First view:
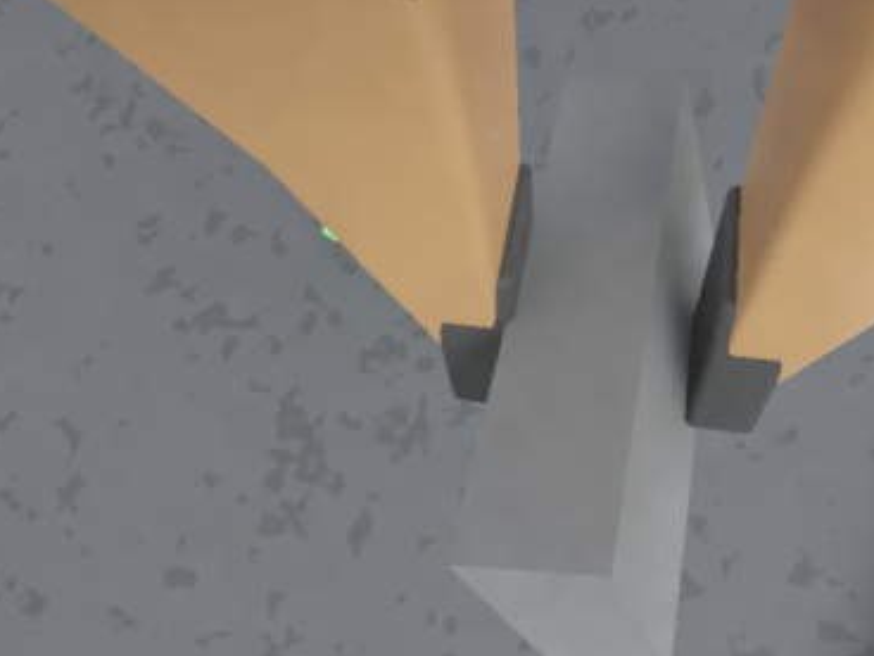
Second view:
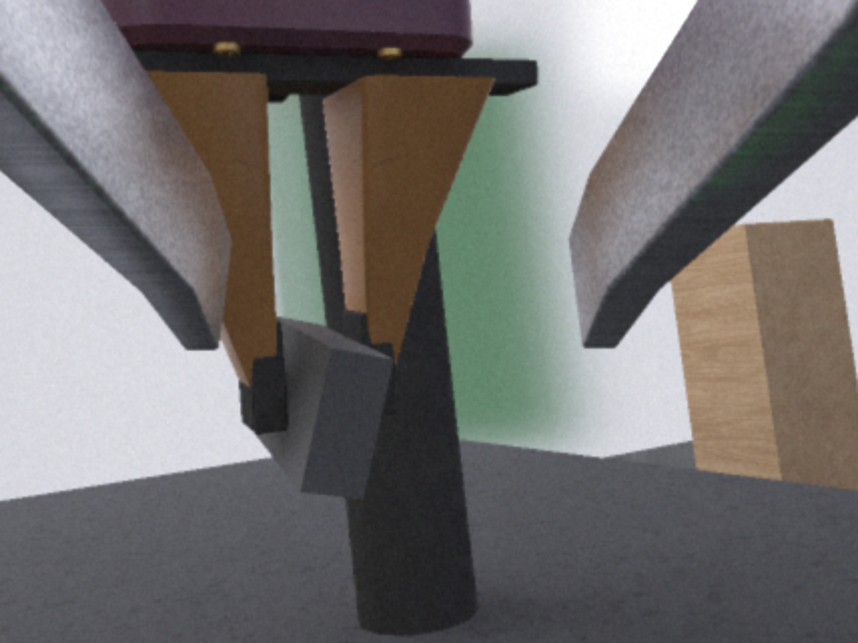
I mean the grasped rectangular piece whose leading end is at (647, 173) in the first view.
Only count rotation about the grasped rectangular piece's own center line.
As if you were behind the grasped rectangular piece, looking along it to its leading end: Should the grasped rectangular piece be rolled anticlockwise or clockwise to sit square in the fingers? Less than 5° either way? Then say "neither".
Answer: Clockwise
